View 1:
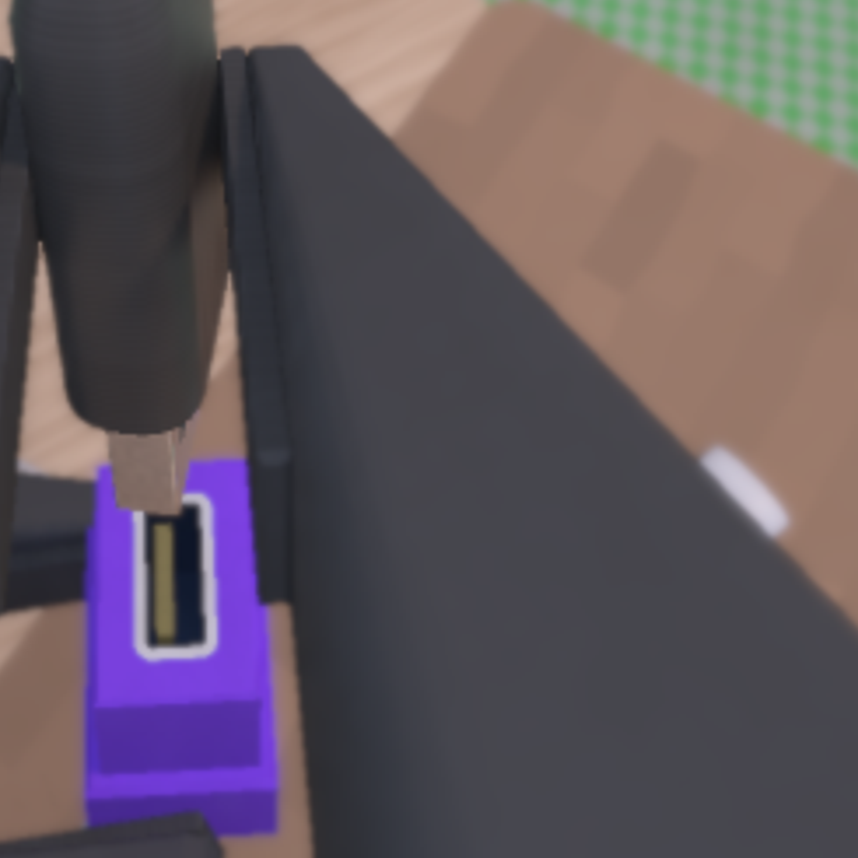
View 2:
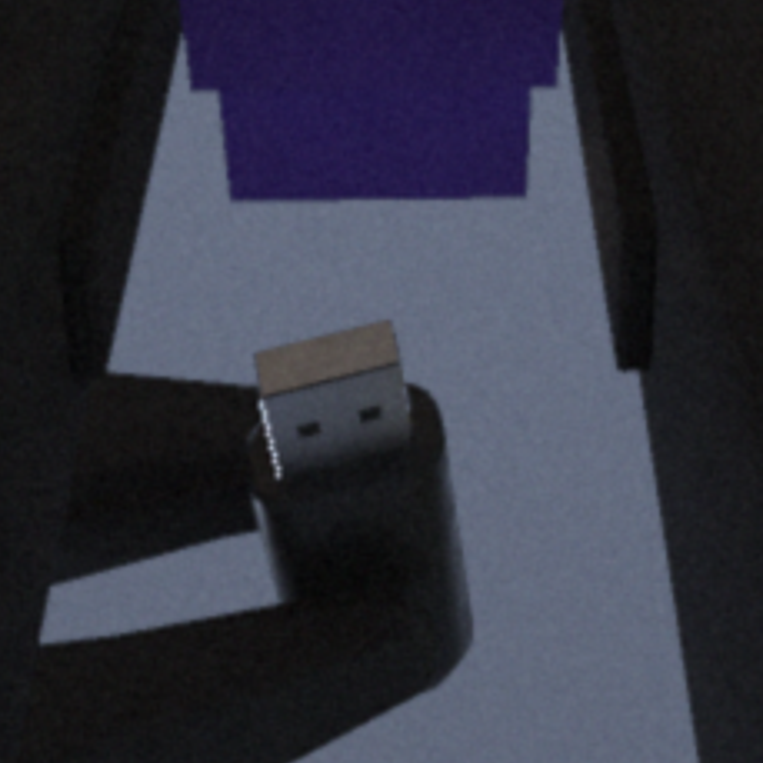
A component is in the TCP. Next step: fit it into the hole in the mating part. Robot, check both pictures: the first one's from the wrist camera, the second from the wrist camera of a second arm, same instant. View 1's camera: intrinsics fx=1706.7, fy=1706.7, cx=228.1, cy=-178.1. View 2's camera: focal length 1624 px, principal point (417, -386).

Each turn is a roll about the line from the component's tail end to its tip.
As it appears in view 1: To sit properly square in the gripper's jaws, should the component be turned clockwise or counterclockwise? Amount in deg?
Counterclockwise, 12°
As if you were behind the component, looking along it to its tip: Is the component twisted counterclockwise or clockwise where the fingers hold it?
Clockwise
